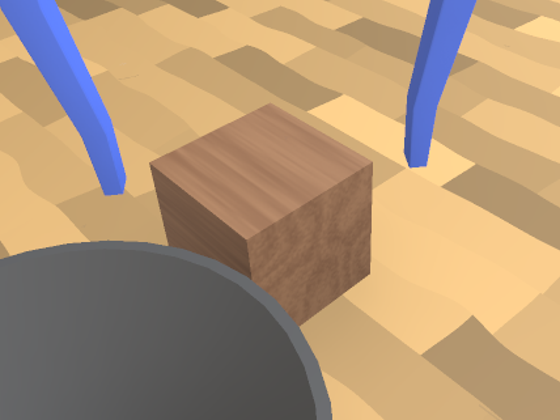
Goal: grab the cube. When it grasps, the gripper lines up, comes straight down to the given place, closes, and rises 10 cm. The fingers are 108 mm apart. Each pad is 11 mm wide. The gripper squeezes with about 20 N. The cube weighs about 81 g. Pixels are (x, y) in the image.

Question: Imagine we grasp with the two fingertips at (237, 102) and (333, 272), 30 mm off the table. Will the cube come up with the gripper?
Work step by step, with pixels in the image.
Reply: Way in: clear.
The fingers overlap it by 21 mm from their tips.
Width at the pads: 57 mm
Once gripped, the pads press on it about 10° from head-on.
Weight: about 81 g
Center of mass: (266, 221), 12 mm horizontally from the middle of where it's gripped
The pads can hold that.
Answer: Yes.
